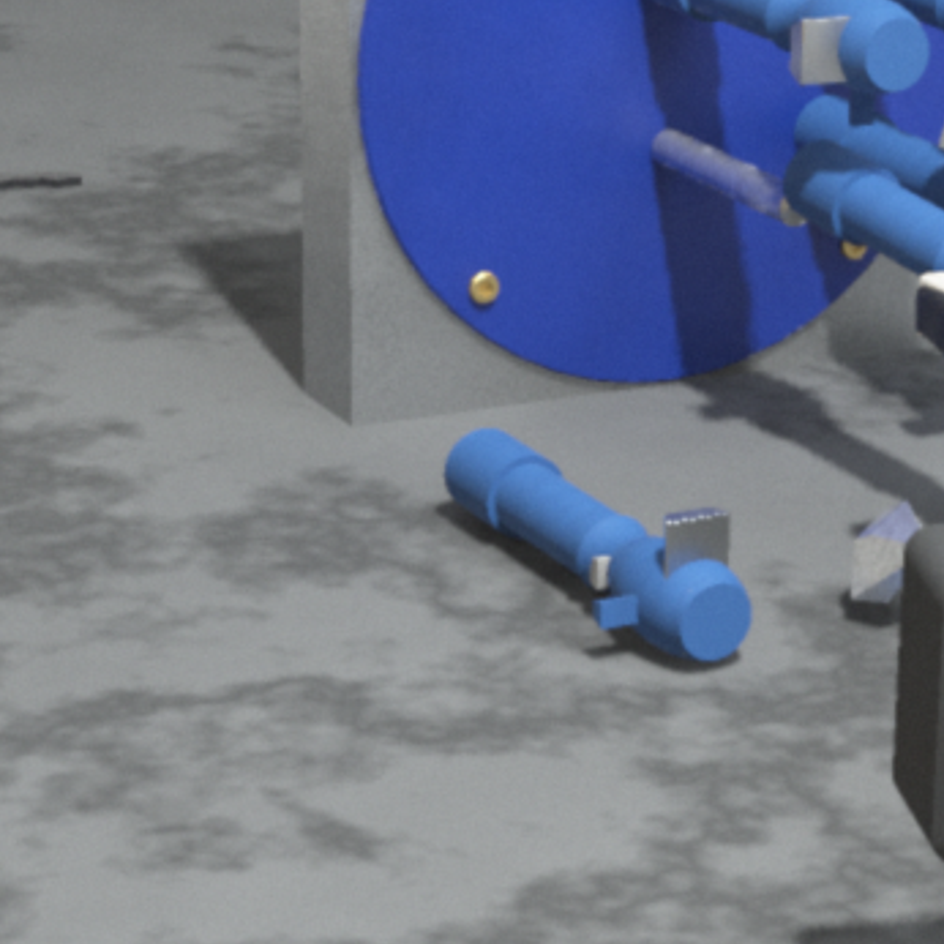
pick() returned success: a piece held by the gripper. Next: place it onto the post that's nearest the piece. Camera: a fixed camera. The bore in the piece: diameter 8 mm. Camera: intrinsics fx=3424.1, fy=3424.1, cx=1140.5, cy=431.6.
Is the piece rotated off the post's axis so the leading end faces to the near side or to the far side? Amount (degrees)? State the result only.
3.5° to the near side
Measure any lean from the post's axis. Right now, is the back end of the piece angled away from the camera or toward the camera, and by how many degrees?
Away from the camera, 3.5 degrees
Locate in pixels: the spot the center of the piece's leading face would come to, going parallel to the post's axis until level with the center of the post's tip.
[811, 175]
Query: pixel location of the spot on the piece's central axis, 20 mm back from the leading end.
[874, 210]
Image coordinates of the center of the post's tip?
[799, 209]
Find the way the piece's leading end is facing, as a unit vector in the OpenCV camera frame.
[-0.60, -0.36, 0.72]
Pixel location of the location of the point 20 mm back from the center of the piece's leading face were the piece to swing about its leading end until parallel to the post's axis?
[872, 203]
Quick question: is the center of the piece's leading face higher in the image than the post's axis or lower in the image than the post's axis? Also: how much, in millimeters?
6.8 mm higher
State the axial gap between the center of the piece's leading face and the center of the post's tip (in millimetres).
1.9
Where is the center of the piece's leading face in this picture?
[816, 178]
